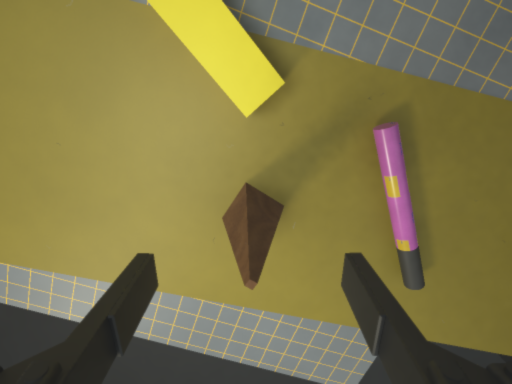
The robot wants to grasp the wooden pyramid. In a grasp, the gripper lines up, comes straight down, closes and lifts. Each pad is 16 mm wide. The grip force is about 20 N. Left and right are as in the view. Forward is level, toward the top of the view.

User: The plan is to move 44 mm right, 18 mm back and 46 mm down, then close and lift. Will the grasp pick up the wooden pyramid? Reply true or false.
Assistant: false
